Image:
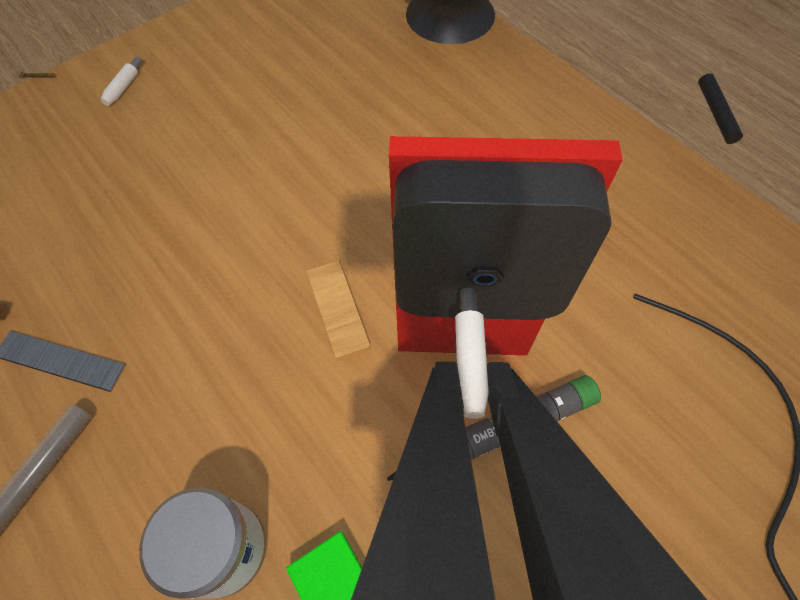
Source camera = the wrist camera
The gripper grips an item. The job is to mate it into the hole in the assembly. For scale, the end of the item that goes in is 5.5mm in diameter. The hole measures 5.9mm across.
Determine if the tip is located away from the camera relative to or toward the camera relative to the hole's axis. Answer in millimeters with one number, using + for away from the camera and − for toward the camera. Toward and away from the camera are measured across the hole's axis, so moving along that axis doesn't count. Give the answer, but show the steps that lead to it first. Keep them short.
Tip at (467, 289), hole at (485, 279)
Gap along the axis ≈ 1.6 mm
Pushed straight in, it lands at (467, 285)
Its miss has a component of 5.7 px away from the camera
Scale that way ≈ 1.41 px/mm
Offset = 5.7 / 1.41 = 4.0 mm
Answer: 4.0
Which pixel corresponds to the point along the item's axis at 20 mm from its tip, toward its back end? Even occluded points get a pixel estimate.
(470, 341)
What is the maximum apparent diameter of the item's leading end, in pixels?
11 px
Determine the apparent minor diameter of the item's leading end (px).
6 px
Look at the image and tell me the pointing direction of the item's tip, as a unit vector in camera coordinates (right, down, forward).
[0.02, -0.86, 0.52]
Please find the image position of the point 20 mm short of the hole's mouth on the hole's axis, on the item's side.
(486, 333)
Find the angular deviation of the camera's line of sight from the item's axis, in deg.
59 degrees
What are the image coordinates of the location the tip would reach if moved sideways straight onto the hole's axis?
(485, 283)
